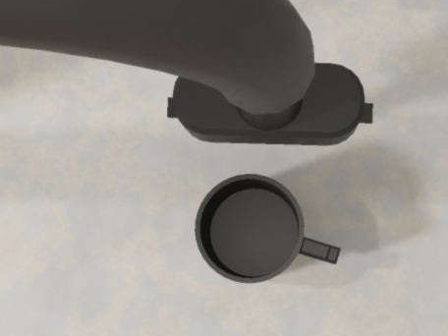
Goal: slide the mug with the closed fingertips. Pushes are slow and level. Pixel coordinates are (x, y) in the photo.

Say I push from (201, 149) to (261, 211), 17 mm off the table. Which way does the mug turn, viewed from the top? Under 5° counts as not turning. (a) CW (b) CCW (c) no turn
a
